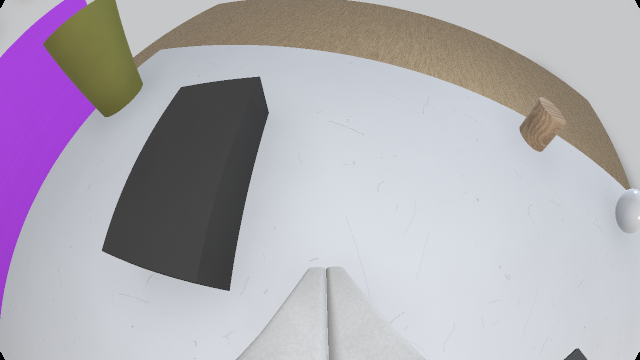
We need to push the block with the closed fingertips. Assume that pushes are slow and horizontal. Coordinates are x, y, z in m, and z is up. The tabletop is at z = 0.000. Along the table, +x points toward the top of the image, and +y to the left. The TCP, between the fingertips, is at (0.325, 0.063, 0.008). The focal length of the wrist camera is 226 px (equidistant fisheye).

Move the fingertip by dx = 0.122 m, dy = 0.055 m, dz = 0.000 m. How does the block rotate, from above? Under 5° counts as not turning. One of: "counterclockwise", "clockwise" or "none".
counterclockwise

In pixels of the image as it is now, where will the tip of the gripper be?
(245, 83)

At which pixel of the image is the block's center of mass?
(191, 167)
